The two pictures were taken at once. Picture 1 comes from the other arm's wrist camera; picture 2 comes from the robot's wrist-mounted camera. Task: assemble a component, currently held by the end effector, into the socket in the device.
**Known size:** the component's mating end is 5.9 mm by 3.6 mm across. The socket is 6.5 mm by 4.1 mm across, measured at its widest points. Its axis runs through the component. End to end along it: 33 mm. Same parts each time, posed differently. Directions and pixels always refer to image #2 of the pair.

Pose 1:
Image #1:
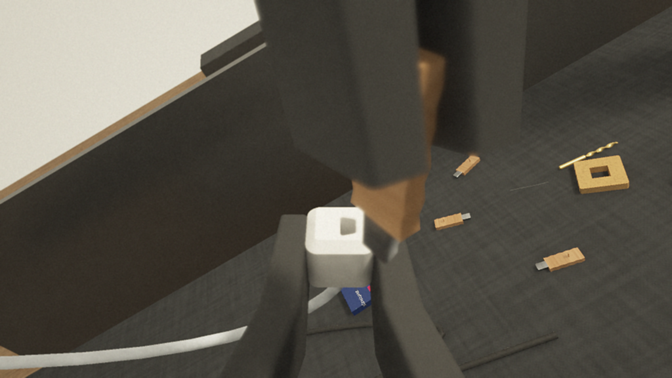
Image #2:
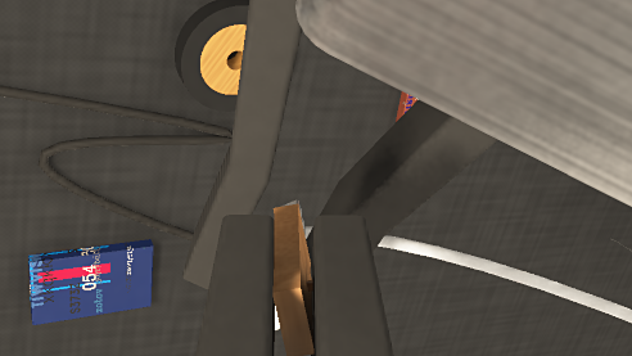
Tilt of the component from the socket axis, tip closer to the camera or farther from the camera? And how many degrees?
Closer, 1 degree
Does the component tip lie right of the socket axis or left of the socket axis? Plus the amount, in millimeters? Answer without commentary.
Right, 7 mm
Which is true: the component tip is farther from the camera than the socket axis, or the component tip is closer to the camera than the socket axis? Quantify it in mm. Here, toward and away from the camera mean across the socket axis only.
Closer, 26 mm
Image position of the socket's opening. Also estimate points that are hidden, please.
[250, 288]
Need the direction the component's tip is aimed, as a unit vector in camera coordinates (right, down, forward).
[0.00, -0.34, 0.94]

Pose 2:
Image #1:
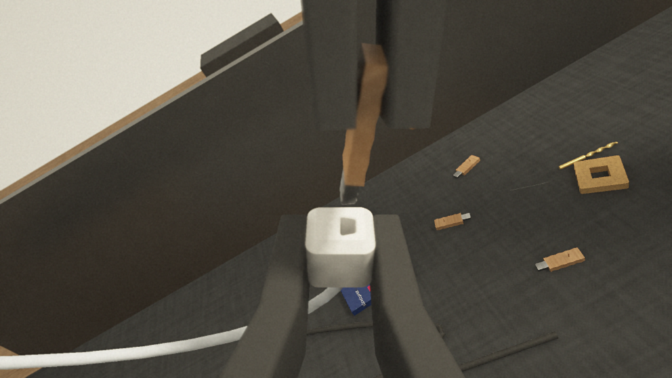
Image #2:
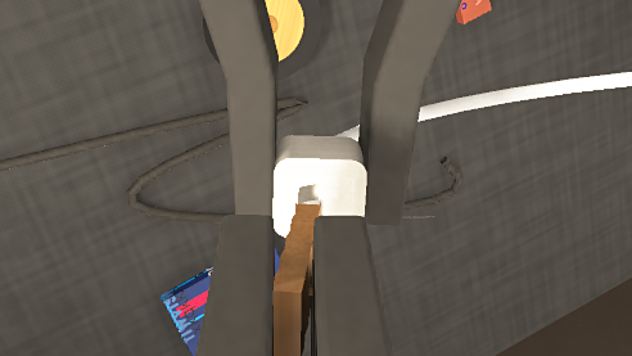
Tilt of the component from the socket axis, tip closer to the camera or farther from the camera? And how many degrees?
Closer, 2 degrees
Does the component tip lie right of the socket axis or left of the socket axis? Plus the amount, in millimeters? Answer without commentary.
Right, 1 mm
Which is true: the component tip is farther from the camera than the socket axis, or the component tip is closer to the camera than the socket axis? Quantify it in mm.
Closer, 2 mm
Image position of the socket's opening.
[309, 200]
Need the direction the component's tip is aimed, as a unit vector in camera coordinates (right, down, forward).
[0.14, -0.36, 0.92]

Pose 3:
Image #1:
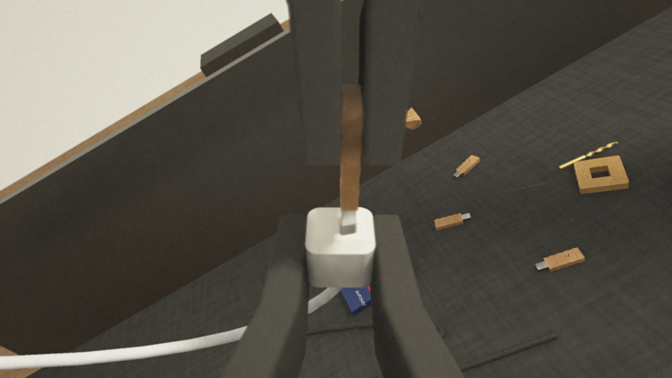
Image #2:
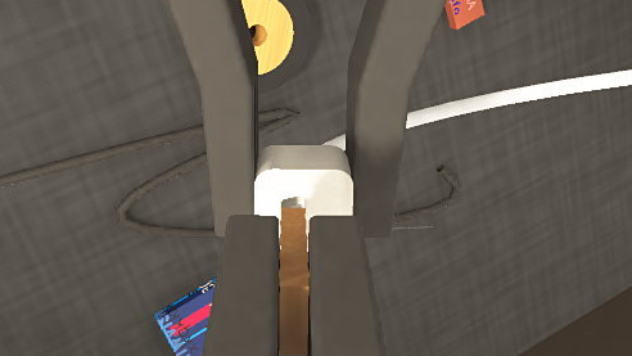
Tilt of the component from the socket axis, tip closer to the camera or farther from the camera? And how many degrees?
0 degrees
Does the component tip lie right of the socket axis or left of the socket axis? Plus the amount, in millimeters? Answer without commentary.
0 mm
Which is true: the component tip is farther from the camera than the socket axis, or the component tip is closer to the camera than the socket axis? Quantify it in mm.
0 mm
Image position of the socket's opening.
[292, 213]
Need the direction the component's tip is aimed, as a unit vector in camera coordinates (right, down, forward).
[0.00, -0.31, 0.95]

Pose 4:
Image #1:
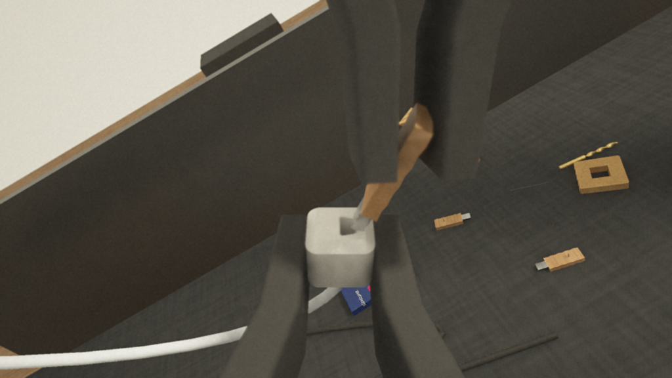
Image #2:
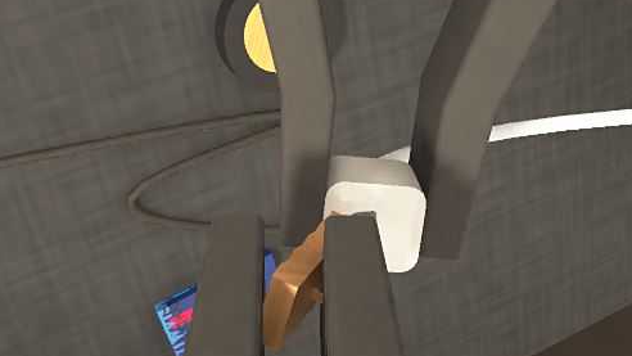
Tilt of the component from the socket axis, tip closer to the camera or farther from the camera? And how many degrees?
Farther, 8 degrees
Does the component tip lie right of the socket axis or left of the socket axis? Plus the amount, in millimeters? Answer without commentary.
Left, 2 mm
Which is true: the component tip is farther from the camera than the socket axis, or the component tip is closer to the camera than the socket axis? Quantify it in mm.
Closer, 1 mm
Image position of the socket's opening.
[362, 228]
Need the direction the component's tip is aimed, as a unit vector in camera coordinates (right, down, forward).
[0.36, -0.24, 0.90]
